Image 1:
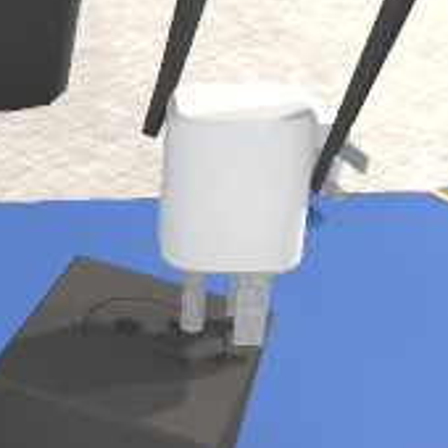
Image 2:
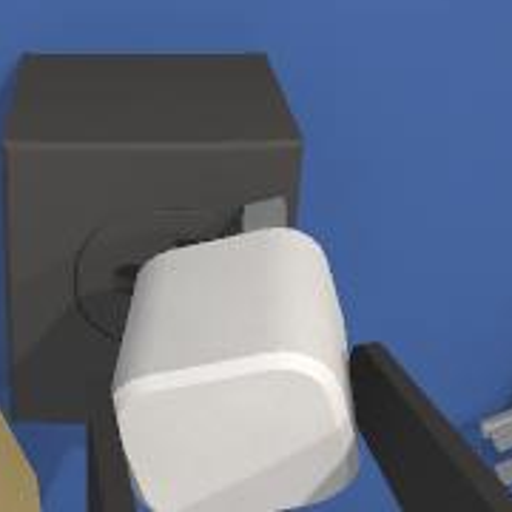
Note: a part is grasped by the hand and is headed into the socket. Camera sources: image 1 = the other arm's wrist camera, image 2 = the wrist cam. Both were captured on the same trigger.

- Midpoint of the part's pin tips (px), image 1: (219, 329)
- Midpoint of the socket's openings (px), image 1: (154, 333)
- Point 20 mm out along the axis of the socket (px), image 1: (172, 252)
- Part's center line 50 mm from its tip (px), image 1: (240, 106)
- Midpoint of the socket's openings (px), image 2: (166, 280)
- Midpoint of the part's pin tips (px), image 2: (243, 243)
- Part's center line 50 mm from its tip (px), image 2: (233, 445)
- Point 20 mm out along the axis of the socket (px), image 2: (172, 351)
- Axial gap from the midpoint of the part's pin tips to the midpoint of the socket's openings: 1.1 mm
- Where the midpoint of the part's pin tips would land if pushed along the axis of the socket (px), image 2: (242, 240)
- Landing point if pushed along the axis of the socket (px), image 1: (218, 333)

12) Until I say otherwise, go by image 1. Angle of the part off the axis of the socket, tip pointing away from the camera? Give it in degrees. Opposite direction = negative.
-2

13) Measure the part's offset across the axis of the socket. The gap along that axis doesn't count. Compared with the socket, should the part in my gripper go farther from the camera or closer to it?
It should go closer to the camera.

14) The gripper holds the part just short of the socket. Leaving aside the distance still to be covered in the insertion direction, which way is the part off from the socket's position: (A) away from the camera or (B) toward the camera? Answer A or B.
A

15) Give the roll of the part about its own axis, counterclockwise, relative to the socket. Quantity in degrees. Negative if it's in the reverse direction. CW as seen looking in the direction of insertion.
18

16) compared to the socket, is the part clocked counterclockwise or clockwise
counterclockwise

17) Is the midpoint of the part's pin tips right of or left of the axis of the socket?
Right

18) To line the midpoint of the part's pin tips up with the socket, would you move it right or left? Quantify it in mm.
Left, 13.0 mm

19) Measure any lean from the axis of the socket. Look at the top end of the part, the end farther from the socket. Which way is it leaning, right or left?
Left

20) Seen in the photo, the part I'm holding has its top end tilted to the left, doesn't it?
Yes

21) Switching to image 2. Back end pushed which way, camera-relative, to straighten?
Away from the camera.

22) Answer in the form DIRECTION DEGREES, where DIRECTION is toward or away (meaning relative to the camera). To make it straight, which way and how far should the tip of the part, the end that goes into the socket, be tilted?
toward 2

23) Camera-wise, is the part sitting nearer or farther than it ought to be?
nearer
